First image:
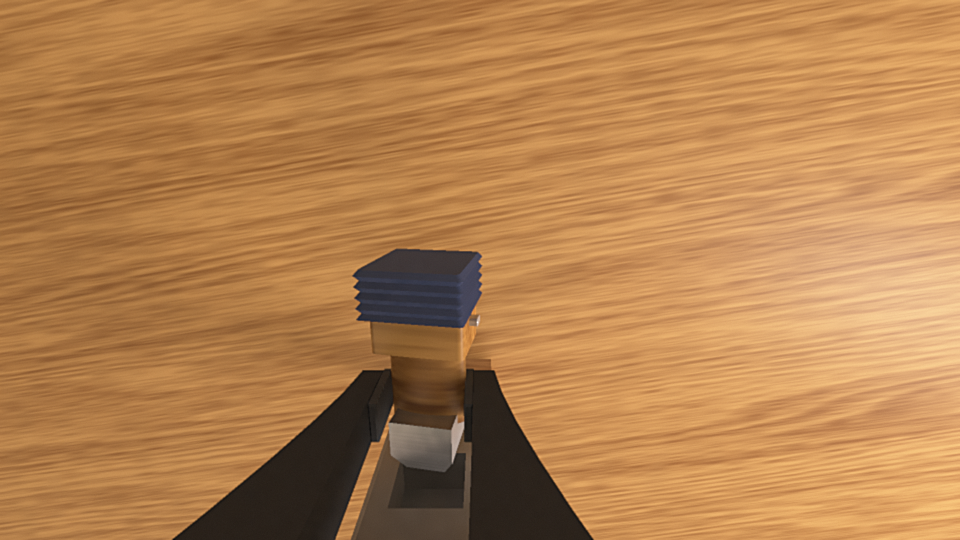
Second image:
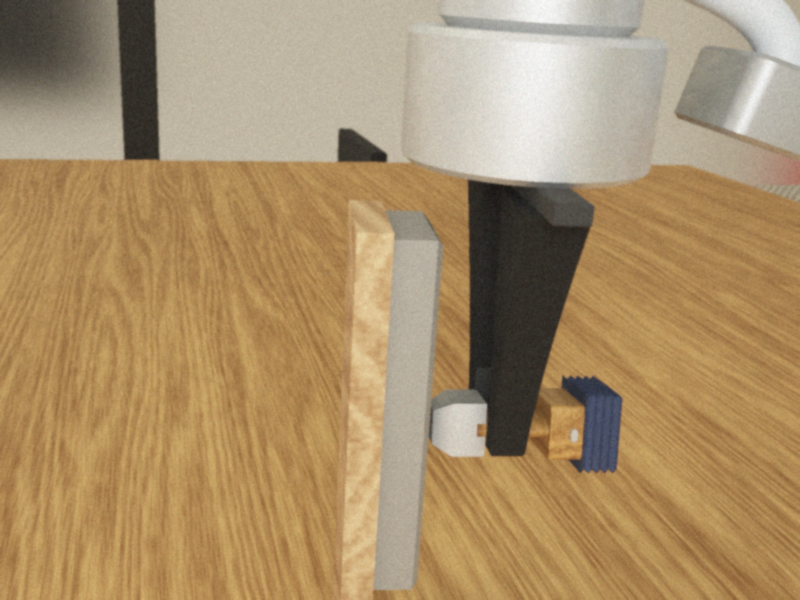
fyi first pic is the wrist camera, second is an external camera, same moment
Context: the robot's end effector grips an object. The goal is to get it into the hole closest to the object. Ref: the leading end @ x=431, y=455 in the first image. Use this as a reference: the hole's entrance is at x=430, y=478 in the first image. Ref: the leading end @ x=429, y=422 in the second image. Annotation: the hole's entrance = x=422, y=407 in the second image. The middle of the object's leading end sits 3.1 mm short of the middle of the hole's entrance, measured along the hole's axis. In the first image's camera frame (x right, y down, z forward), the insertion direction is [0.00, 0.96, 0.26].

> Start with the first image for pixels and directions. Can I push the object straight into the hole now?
No. Roll the object 10 degrees counterclockwise, as seen from its rear end. Move the object 0.6 cm to the near side. Then guide it straight in.

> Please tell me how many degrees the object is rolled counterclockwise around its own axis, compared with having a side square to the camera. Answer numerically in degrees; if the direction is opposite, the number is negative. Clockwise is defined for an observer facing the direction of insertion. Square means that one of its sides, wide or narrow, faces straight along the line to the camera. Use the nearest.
-19

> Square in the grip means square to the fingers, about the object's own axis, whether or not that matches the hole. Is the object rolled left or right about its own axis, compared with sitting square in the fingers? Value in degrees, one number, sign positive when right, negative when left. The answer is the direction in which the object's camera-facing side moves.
-10
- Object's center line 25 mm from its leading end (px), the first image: x=428, y=383
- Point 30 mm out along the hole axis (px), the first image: x=426, y=389
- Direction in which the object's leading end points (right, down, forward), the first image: [0.00, 0.96, 0.26]
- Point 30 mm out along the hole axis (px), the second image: x=508, y=407
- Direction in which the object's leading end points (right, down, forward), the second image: [-0.99, -0.02, -0.12]
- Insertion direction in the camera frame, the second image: [-0.99, -0.02, -0.12]
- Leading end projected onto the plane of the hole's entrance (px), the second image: x=420, y=422
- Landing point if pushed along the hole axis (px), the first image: x=431, y=463

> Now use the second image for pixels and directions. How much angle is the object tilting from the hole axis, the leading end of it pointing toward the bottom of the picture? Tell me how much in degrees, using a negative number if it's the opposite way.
0

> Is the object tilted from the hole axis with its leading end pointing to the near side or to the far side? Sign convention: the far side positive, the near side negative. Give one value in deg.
0
